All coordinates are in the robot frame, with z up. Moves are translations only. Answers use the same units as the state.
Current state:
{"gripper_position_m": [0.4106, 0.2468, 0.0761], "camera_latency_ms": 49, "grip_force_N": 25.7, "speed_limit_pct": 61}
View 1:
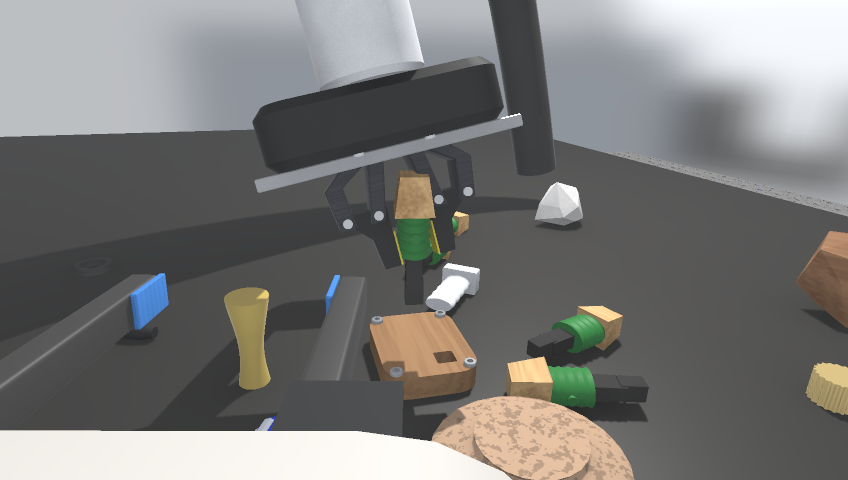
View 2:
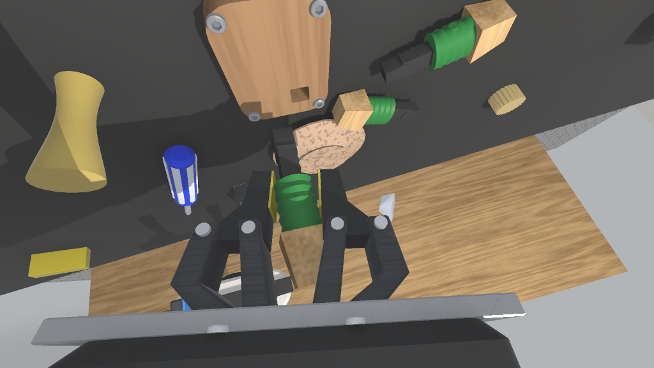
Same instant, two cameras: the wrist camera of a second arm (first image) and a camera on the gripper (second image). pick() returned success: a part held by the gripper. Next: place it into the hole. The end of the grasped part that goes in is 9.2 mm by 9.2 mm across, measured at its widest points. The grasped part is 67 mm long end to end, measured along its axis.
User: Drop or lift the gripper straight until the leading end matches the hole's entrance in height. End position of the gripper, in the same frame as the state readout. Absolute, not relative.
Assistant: [0.4106, 0.2468, 0.0470]

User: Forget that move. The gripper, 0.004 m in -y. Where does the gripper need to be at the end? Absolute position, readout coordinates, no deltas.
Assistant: [0.4106, 0.2428, 0.0761]
